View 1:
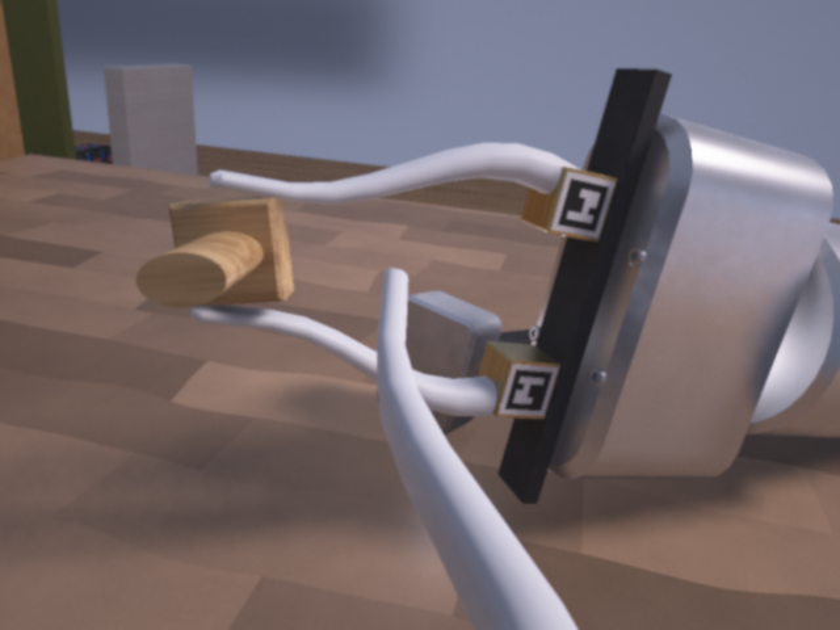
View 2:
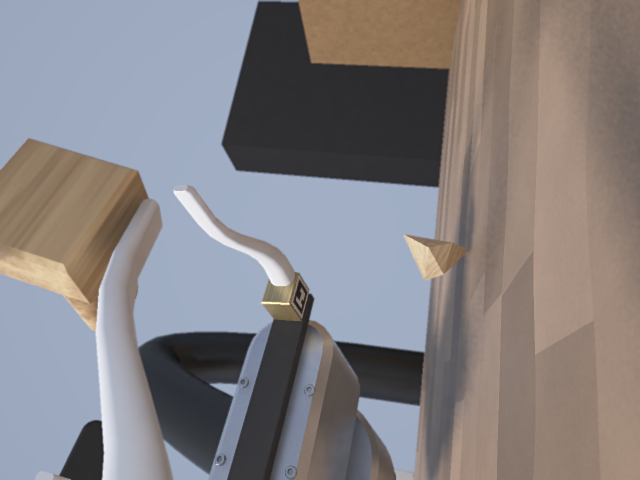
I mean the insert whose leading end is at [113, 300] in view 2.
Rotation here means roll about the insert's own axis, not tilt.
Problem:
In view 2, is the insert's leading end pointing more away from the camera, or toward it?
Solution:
away

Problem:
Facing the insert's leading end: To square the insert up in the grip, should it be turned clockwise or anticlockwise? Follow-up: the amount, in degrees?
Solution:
clockwise, 16°
